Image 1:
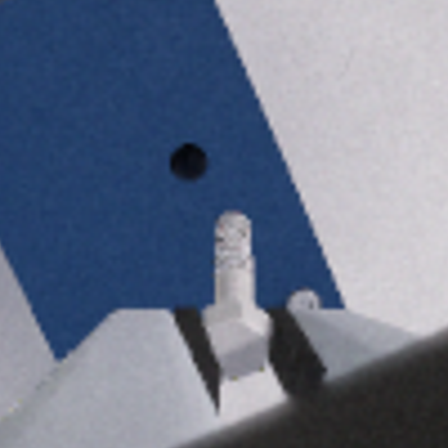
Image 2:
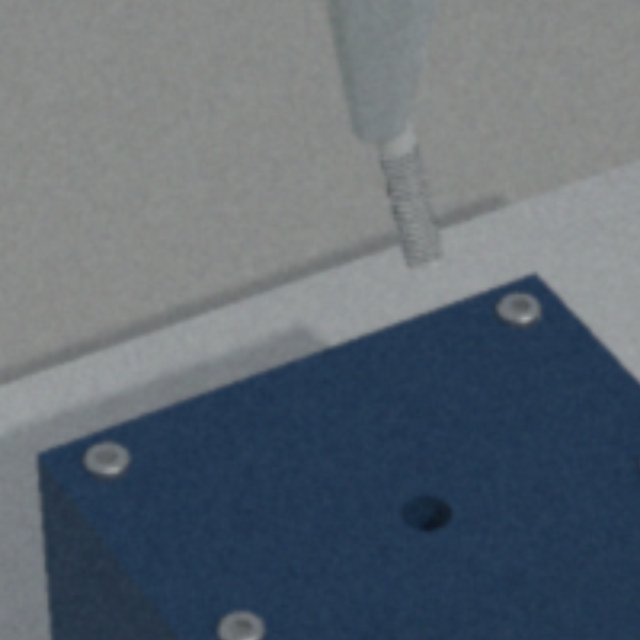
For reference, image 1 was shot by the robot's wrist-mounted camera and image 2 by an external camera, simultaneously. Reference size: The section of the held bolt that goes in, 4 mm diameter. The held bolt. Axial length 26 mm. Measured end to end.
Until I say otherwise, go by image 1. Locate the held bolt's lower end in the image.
(232, 227)
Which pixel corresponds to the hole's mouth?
(188, 163)
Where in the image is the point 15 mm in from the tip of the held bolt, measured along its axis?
(233, 293)
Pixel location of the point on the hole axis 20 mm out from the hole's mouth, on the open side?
(207, 194)
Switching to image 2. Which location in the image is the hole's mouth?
(426, 513)
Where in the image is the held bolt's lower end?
(424, 259)
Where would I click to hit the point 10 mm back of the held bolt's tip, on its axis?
(403, 170)
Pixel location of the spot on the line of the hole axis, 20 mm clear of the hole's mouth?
(428, 363)
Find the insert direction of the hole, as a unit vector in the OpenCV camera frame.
[-0.01, 0.69, 0.72]
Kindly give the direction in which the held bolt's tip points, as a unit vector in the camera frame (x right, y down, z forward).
[0.20, 0.75, 0.63]
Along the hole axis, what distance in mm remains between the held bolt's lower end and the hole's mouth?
33.8 mm
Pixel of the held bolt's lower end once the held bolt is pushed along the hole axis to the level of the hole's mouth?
(421, 519)
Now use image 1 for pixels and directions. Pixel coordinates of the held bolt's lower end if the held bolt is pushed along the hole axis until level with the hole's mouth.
(195, 167)
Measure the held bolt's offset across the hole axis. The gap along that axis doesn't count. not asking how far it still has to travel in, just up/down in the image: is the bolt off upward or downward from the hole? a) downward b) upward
a
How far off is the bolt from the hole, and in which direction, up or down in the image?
0.7 mm down
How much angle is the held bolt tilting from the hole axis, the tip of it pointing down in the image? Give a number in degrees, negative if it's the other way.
-12
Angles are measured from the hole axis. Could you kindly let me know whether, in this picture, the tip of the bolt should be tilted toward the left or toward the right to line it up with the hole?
The tip should be tilted toward the left.
